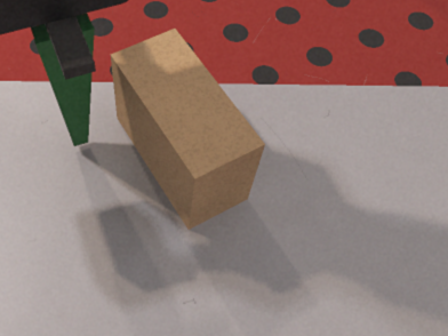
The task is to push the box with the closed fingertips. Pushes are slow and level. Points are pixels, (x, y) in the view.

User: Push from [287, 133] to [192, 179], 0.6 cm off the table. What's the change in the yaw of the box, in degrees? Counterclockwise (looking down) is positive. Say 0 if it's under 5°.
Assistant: -29
